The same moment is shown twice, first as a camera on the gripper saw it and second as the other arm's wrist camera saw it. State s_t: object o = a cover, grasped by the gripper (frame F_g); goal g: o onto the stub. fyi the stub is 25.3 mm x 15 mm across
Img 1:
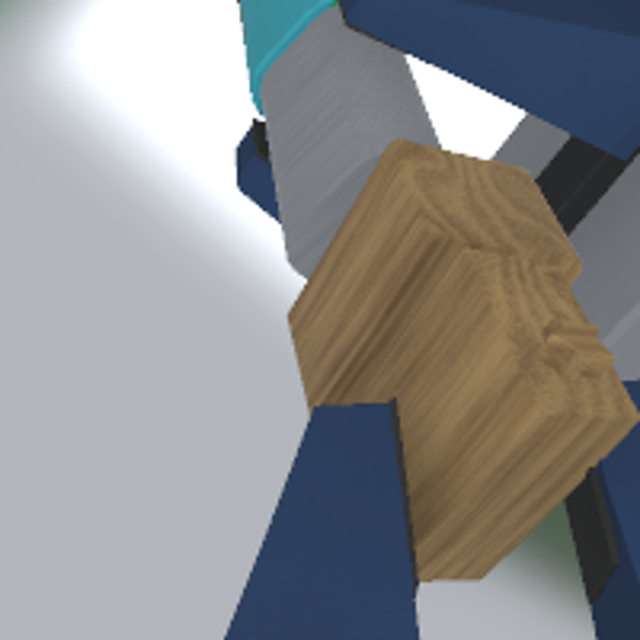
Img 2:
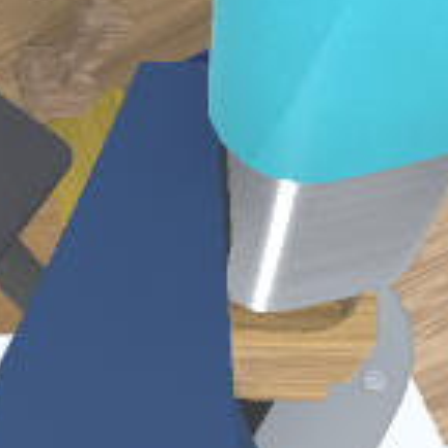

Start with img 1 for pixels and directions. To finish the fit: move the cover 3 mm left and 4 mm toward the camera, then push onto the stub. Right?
No. That move goes the wrong way. Tilt the cover's tail end 3° left, pivoting on its leading end. Twist it 16° clockwise, as seen from its tail end. Move the cover 3 mm left and 4 mm away from the camera. Then guide it straight on.
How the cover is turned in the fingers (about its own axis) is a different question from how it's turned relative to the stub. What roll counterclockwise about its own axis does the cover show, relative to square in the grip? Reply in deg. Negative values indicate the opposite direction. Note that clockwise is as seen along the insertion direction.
-24
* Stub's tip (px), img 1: [369, 220]
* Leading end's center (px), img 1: [405, 248]
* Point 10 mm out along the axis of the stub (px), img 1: [384, 275]
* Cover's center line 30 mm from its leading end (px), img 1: [484, 451]
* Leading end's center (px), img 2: [263, 280]
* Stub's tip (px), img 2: [314, 249]
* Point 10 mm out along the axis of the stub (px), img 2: [304, 279]
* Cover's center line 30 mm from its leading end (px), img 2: [238, 353]
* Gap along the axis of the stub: 10 mm
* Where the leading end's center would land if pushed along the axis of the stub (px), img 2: [271, 249]
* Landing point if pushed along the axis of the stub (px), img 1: [388, 192]
